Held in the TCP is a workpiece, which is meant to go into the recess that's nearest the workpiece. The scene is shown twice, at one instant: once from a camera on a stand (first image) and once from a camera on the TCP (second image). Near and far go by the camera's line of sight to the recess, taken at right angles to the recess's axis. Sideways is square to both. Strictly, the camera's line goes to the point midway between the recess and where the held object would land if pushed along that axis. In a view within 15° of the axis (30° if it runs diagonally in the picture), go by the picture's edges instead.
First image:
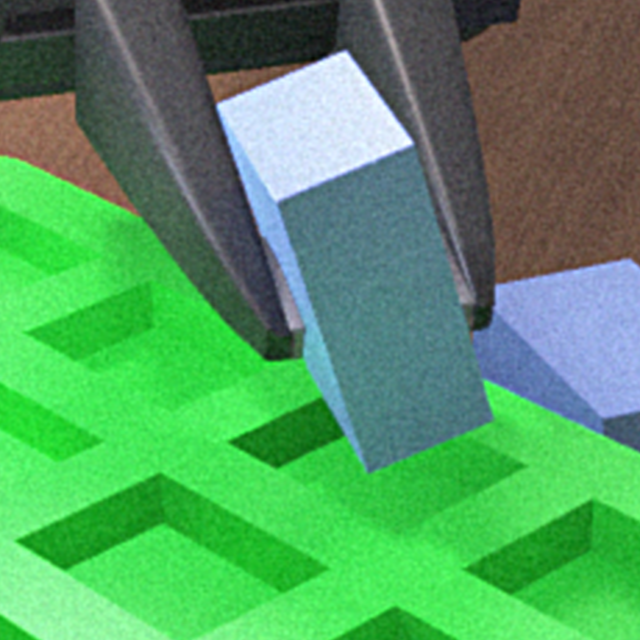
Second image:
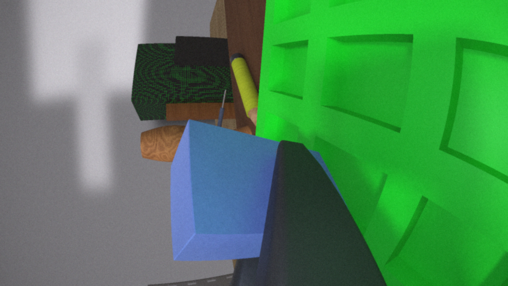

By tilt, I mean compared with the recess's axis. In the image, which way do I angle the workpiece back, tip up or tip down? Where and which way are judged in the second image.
Tip up
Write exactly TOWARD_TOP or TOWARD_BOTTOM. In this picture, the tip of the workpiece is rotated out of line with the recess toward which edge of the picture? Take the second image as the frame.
TOWARD_BOTTOM
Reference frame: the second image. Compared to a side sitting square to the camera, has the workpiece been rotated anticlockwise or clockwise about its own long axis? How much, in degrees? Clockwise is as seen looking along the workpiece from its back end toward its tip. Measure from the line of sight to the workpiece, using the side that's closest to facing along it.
Anticlockwise, 32.7 degrees
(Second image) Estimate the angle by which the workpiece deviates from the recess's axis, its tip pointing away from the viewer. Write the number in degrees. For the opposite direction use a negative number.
+13.6
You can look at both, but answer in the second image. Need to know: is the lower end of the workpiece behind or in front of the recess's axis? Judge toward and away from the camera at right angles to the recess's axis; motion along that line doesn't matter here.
Behind
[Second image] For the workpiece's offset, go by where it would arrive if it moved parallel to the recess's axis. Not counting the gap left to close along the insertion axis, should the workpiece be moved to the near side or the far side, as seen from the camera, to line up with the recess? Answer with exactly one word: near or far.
near
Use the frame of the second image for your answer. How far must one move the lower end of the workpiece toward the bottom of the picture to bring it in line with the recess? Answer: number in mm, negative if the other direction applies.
-3
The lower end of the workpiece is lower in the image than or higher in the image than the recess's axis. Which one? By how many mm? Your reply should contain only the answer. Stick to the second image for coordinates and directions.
Lower, 3 mm
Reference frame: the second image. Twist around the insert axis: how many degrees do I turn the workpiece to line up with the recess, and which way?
26.4°, counterclockwise
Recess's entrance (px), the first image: (375, 453)
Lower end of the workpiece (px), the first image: (399, 395)
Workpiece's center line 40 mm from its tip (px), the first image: (327, 171)
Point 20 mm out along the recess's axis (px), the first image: (375, 332)
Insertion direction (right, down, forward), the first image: [0.02, 0.83, 0.55]
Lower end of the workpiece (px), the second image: (317, 200)
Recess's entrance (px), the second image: (337, 186)
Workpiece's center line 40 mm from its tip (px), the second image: (208, 193)
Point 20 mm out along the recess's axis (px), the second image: (292, 196)
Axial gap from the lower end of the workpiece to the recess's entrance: 8 mm
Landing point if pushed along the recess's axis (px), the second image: (334, 195)
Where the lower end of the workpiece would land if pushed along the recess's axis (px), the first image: (398, 444)
